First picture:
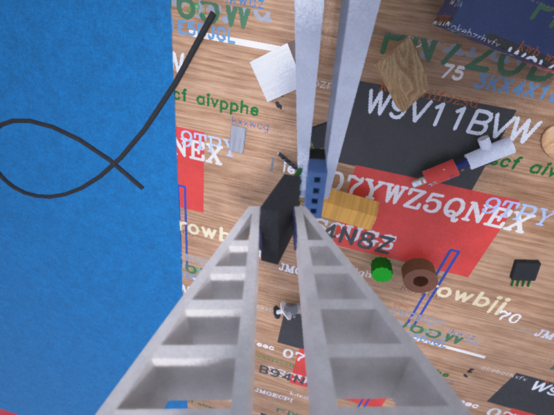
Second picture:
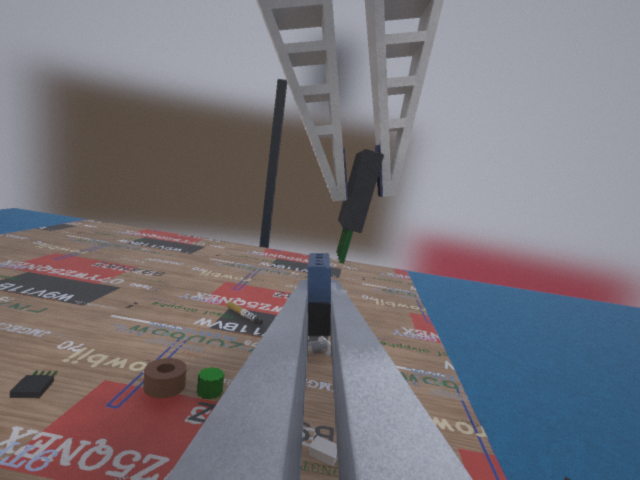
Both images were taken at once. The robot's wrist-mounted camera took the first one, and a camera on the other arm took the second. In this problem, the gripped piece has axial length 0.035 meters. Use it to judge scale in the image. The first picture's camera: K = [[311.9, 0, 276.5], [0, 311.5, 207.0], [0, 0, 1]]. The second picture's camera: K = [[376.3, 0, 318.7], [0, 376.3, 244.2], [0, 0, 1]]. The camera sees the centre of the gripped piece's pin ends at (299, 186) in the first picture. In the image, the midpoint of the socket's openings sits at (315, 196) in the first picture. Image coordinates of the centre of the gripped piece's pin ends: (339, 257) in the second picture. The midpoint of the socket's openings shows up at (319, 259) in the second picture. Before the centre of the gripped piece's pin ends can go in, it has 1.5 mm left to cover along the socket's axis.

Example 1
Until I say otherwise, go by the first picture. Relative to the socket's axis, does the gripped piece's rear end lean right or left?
left

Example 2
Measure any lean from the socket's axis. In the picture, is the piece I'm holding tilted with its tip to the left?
No

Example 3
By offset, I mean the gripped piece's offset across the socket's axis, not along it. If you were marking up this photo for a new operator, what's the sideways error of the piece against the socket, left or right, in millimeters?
Left, 6.4 mm

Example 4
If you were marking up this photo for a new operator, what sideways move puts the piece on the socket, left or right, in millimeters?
Right, 6.4 mm

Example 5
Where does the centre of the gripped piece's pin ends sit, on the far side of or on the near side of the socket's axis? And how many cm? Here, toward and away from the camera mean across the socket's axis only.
0.56 cm to the near side

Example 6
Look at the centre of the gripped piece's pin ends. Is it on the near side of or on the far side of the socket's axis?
near side

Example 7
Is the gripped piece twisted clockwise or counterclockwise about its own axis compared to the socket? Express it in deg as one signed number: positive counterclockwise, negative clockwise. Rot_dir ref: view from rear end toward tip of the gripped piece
1

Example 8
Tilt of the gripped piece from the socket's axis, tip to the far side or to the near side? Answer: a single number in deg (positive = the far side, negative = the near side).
1

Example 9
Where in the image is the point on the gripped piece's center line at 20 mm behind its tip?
(284, 212)

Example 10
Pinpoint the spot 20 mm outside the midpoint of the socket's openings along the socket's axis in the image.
(316, 225)

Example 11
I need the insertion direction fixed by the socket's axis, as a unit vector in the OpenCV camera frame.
[0.08, -0.55, 0.83]

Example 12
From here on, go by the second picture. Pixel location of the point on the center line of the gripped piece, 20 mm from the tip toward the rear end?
(356, 199)

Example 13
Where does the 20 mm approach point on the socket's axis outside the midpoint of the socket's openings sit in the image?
(319, 201)

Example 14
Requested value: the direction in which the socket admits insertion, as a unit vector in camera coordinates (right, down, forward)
[0.00, 0.98, 0.17]

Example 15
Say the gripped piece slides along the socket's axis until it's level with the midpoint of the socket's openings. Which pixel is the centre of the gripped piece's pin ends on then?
(339, 262)

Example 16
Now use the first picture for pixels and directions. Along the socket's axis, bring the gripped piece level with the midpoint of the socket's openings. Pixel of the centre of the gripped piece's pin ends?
(299, 184)
